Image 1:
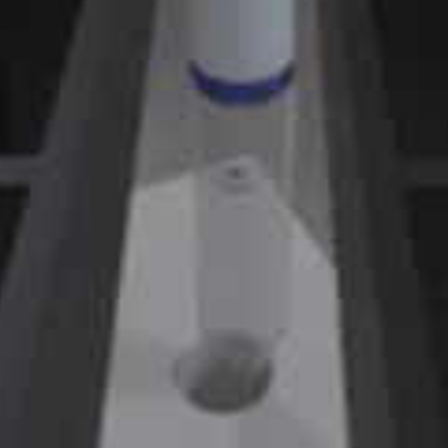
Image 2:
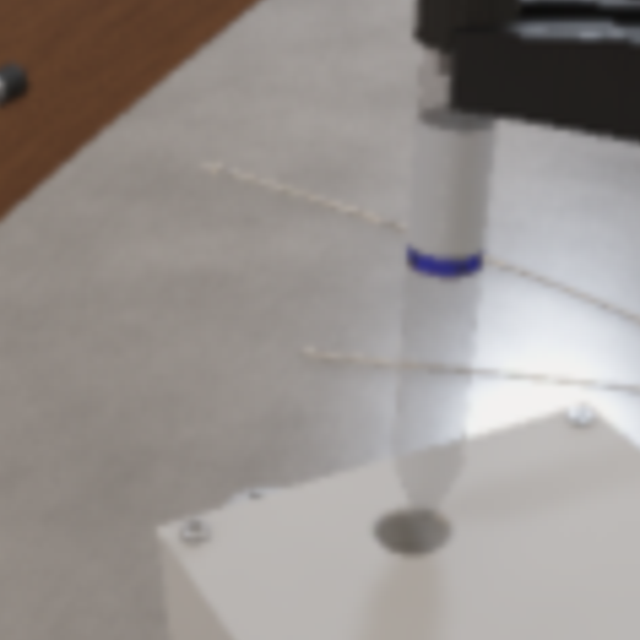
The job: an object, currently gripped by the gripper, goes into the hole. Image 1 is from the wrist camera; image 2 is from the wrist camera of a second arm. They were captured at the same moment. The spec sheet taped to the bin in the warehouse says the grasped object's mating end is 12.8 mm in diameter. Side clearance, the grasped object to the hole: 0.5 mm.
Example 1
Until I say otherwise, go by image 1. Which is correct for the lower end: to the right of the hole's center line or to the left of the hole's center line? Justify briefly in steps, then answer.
Lower end at [244, 374], hole at [224, 368]
Gap along the axis ≈ 1.2 mm
Pushed straight in, it lands at [245, 381]
Its miss has a component of 19.9 px right
Scale that way ≈ 7.06 px/mm
Offset = 19.9 / 7.06 = 2.8 mm
Answer: Right
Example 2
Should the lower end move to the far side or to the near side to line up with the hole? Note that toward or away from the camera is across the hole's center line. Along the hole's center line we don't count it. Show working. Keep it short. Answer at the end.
Image 1: lower end at [244, 374], hole at [224, 368]
Image 2: lower end at [423, 515], hole at [412, 530]
Let g be the gap along the axis, d the offset away from image 1's camera, and s the offset to the right in image 1
s ≈ 2.8 mm
In image 1 it looks -0.9 mm out along the axis: 0.69 g + 0.72 d - 0.01 s = -0.9
In image 2 it looks 1.9 mm across the axis (right is positive): -0.99 d - 0.14 s = 1.9
Solving: g = 1.2 mm, d = -2.3 mm
Answer: Far side
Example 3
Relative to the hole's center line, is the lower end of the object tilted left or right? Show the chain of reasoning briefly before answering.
Lower end at [244, 374]
50 mm back along its center line: [242, 76]
If it were straight, that would be at [230, 64]
The difference has a component of 10.6 px right
At about 7.85 px/mm, that's 10.6 / 7.85 = 1.4 mm
Its top leans asin(1.4 / 50) = 2° that way, so its lower end points left
Answer: Left
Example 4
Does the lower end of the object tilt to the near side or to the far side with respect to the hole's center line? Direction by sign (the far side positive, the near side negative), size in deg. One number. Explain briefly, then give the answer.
If it were straight, the object would be seen about 44° from end-on
It's seen about 41° from end-on
Its top leans 44 - 41 = 3° to the near side, so its lower end points to the far side
Answer: 3
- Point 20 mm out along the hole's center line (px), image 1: [218, 252]
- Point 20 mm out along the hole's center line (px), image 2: [413, 437]
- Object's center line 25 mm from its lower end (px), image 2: [432, 396]
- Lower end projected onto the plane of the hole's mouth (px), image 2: [422, 520]
